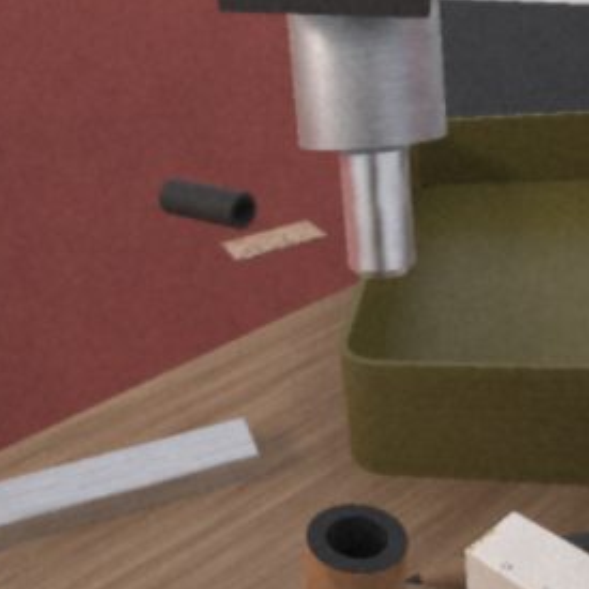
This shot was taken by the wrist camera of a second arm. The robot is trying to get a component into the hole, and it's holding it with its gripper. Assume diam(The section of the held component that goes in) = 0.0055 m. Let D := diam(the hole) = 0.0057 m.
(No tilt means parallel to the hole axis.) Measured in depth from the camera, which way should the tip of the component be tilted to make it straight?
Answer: Away from the camera
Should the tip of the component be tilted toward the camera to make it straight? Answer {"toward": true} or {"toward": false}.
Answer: {"toward": false}
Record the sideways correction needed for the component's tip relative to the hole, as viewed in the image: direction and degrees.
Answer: Left, 7°
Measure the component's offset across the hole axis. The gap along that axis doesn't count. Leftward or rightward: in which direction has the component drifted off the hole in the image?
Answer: Rightward
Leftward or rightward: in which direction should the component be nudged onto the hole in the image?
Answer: Leftward
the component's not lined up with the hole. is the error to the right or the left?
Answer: to the right
